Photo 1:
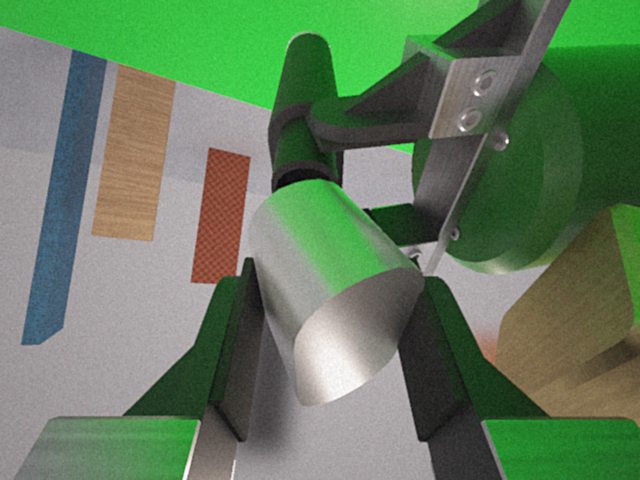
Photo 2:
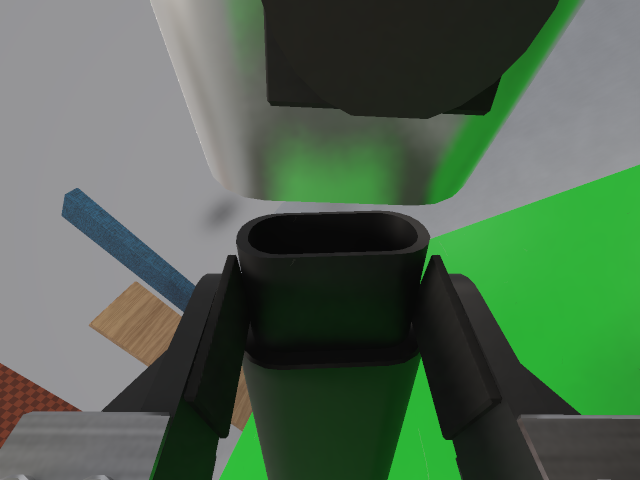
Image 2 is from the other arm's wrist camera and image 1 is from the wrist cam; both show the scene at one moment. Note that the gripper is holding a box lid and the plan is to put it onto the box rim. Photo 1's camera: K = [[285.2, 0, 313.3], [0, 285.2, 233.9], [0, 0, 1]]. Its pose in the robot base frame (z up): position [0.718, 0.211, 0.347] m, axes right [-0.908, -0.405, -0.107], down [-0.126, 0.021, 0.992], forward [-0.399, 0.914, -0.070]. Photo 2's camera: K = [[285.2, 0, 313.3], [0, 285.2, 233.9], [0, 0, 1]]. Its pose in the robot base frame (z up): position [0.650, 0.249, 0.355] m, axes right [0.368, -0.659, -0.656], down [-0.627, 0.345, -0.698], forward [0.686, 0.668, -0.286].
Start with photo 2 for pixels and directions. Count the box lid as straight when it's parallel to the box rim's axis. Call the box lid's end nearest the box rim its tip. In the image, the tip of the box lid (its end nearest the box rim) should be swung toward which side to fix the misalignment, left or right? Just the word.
right
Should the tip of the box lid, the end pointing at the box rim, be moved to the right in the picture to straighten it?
Yes
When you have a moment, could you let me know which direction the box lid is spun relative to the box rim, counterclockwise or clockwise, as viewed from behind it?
Clockwise
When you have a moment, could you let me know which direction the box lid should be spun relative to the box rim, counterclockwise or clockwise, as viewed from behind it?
Counterclockwise
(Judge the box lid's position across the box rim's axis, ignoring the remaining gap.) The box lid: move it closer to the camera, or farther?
Closer
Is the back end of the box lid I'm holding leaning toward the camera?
Yes.
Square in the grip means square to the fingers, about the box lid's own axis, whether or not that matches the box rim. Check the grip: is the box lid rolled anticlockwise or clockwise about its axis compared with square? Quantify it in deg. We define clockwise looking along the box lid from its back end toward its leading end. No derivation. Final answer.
0°
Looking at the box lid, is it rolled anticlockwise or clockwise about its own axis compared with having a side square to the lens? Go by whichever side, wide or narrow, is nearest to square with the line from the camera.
anticlockwise
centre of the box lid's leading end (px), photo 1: (301, 258)
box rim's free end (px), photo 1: (306, 218)
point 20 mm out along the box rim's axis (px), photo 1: (305, 278)
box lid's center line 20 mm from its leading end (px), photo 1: (343, 329)
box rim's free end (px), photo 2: (332, 231)
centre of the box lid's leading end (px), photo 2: (337, 152)
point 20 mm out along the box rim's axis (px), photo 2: (334, 120)
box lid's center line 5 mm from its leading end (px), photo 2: (341, 126)
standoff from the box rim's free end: 14.8 mm
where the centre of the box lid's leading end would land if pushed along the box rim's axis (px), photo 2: (335, 228)
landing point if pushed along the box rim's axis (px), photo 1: (303, 216)
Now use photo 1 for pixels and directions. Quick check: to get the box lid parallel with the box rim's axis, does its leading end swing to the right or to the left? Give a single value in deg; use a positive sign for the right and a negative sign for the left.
25
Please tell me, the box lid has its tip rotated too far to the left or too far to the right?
Too far to the left.
